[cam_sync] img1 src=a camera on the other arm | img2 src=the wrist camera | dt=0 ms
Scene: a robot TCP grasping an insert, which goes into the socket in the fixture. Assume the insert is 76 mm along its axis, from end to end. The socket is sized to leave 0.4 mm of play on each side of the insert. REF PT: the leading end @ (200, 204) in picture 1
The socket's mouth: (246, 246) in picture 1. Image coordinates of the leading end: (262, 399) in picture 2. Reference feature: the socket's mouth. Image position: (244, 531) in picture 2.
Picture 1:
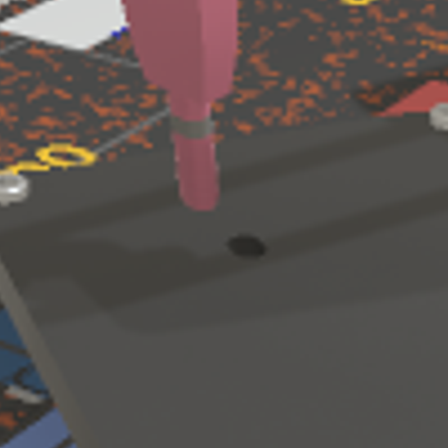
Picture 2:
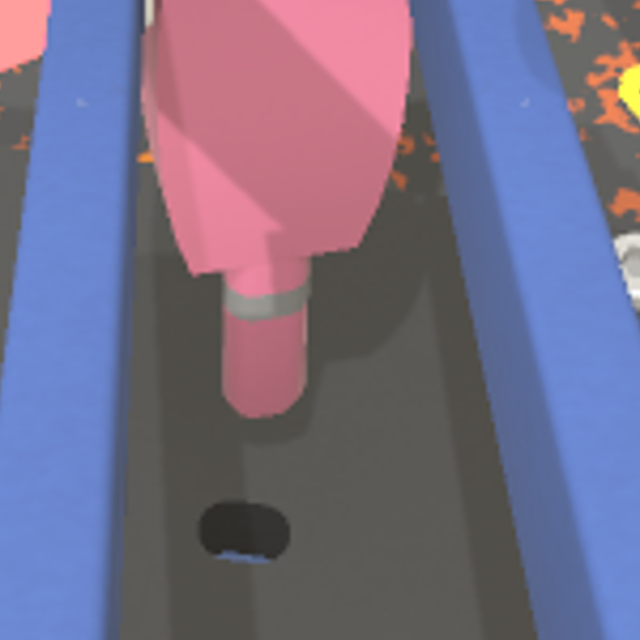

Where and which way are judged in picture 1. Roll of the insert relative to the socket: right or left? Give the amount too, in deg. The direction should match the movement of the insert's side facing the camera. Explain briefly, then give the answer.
Across its leading end, its midline runs from (192, 208) to (209, 200)
Matched to the socket, that would run from (190, 207) to (211, 201)
So it's rolled about 21° right
So: right, 21 degrees

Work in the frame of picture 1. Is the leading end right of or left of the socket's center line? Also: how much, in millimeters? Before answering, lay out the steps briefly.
Leading end at (200, 204), socket at (246, 246)
Gap along the axis ≈ 6.9 mm
Pushed straight in, it lands at (201, 252)
Its miss has a component of 45.3 px left
Scale that way ≈ 7.72 px/mm
Offset = 45.3 / 7.72 = 5.9 mm
So: left, 5.9 mm

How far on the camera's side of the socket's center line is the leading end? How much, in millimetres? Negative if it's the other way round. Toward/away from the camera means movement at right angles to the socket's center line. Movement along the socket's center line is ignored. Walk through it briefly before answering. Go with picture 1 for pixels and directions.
Picture 1: leading end at (200, 204), socket at (246, 246)
Picture 2: leading end at (262, 399), socket at (244, 531)
Let g be the gap along the axis, d the offset away from picture 1's camera, and s the offset to the right in picture 1
s ≈ -5.9 mm
In picture 1 it looks 5.3 mm out along the axis: 0.89 g + 0.46 d + 0.01 s = 5.3
In picture 2 it looks 1.0 mm across the axis (right is positive): 0.9 d - 0.43 s = 1.0
Solving: g = 6.9 mm, d = -1.7 mm
So: 1.7

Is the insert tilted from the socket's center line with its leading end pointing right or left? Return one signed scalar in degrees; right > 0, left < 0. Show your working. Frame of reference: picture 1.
Leading end at (200, 204)
20 mm back along its center line: (184, 57)
If it were straight, that would be at (198, 53)
The difference has a component of 14.2 px left
At about 8.32 px/mm, that's 14.2 / 8.32 = 1.7 mm
Its tail end leans asin(1.7 / 20) = 5° that way, so its leading end points right
So: 5

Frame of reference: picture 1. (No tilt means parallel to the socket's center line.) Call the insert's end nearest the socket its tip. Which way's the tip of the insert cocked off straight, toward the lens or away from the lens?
Away

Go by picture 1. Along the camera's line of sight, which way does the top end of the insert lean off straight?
Toward the camera

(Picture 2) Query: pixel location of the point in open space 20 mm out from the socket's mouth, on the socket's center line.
(248, 361)

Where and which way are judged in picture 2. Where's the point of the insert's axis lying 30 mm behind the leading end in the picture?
(271, 82)

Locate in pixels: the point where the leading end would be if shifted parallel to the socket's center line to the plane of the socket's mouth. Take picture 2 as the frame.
(261, 456)
